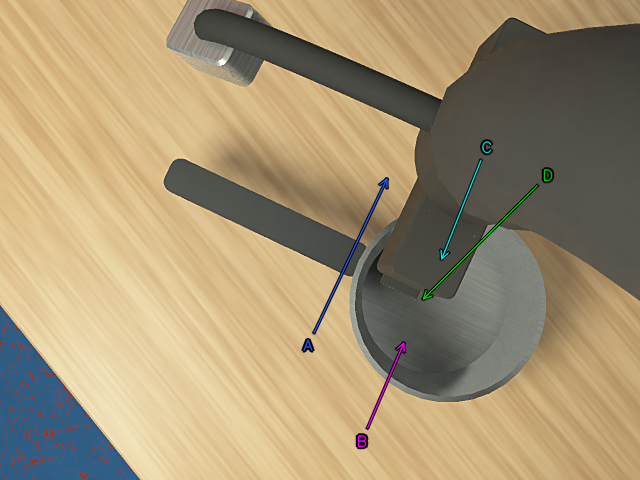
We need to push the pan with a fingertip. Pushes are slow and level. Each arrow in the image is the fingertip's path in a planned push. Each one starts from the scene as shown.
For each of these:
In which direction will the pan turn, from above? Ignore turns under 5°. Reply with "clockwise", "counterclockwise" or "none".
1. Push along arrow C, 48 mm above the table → none
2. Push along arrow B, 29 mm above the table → none
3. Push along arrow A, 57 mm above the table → clockwise
